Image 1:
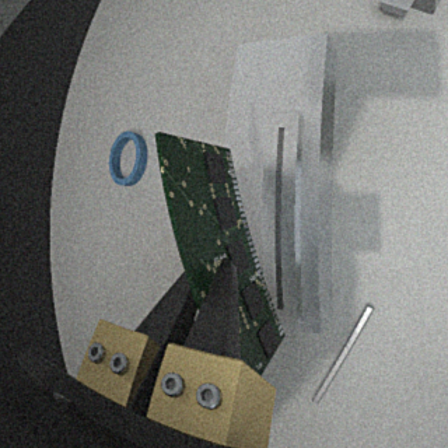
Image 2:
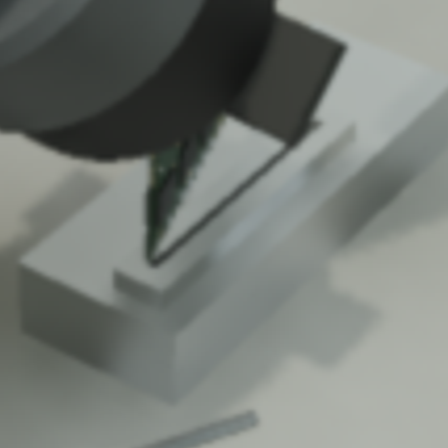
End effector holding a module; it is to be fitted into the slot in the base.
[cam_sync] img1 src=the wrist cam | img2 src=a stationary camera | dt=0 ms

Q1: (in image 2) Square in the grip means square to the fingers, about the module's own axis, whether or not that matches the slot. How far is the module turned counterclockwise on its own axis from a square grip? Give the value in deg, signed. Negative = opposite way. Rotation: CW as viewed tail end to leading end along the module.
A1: 15
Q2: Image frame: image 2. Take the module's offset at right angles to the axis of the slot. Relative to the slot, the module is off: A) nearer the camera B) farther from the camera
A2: A
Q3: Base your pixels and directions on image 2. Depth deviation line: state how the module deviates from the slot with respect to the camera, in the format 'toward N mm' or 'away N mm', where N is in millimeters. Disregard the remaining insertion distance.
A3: toward 4.9 mm
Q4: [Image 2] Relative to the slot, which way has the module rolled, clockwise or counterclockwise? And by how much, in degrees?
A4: 15 degrees counterclockwise
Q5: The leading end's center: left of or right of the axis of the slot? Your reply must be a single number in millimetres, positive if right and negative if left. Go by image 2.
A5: -9.4
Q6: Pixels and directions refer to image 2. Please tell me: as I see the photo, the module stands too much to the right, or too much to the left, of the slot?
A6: Too much to the left
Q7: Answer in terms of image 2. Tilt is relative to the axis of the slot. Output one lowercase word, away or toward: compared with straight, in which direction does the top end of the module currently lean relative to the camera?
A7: toward
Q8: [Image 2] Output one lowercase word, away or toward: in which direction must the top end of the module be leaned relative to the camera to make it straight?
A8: away
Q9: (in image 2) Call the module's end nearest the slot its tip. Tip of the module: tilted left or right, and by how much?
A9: Left by 2°
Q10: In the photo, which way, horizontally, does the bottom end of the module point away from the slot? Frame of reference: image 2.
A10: Left
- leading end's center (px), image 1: [252, 246]
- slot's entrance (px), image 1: [278, 219]
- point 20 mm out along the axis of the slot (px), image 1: [253, 221]
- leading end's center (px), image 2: [201, 162]
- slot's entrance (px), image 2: [239, 190]
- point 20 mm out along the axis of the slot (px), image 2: [242, 122]
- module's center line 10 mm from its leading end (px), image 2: [203, 131]
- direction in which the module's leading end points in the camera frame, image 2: [-0.06, 0.67, 0.74]
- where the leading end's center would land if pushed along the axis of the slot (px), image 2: [200, 201]
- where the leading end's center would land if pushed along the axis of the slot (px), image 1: [266, 242]
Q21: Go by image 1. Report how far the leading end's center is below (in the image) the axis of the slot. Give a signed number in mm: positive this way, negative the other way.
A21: 8.2
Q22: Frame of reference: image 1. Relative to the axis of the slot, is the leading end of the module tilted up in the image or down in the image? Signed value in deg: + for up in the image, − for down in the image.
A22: 6
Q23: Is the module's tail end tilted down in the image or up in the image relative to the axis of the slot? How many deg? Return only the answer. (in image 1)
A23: 6 degrees down
